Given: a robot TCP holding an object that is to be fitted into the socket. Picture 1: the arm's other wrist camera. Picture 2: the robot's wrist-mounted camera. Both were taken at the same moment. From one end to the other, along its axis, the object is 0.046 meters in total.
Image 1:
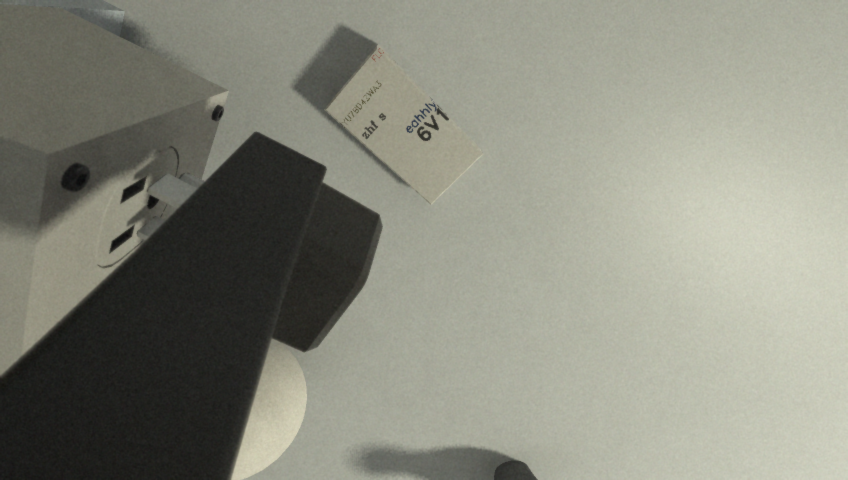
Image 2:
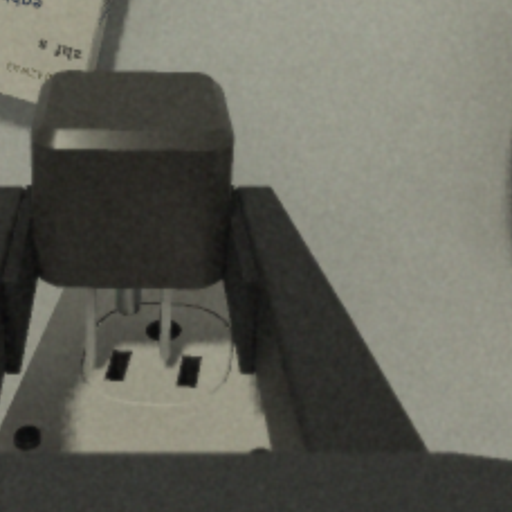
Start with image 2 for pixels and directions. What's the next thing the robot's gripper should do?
Swing the object's back end 4° left and 3° farther from the camera, pivoting on its tip. Turn it 11° clockwise, as seen from its back end. Move the object 5.3 mm right and 1.1 mm closer to the camera. Then guide it straight in.
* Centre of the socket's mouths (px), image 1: (141, 205)
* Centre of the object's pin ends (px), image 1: (165, 192)
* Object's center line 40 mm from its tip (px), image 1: (328, 274)
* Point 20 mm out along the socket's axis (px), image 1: (231, 241)
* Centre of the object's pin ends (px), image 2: (127, 329)
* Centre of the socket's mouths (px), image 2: (158, 349)
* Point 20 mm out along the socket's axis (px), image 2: (153, 252)
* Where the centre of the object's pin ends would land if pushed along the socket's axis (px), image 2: (129, 347)
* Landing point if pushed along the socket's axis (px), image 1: (146, 185)
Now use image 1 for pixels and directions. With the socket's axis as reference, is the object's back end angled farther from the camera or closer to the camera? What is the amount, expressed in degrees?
Farther, 1°
